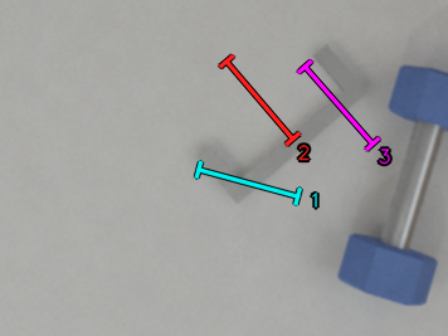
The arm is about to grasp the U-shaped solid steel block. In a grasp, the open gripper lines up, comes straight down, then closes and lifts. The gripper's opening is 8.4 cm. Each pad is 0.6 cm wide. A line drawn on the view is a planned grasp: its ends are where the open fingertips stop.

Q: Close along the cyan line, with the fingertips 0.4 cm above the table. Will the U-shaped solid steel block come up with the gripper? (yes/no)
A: no
